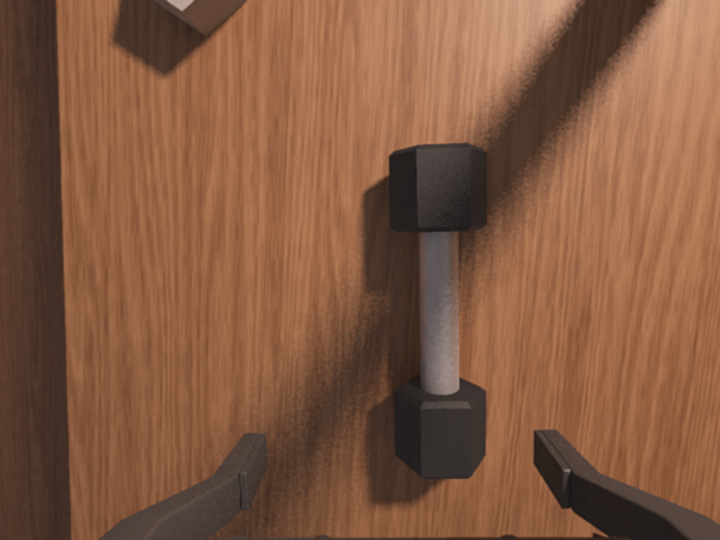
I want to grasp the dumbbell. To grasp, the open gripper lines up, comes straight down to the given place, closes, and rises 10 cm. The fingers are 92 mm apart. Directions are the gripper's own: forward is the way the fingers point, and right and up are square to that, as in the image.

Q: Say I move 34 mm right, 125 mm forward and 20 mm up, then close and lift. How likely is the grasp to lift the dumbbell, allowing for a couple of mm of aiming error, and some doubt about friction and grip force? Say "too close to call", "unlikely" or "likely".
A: unlikely

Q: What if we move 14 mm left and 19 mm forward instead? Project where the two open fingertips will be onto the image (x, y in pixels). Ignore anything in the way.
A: (244, 425) and (480, 421)

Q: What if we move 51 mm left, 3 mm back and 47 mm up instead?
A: (109, 324) and (381, 318)

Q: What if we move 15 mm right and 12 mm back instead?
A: (306, 467) and (595, 464)
